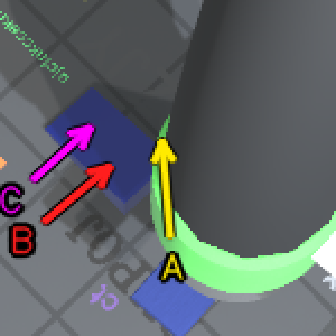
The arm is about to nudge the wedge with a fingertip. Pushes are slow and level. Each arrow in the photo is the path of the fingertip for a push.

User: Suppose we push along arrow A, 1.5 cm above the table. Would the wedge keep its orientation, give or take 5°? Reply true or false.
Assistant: false
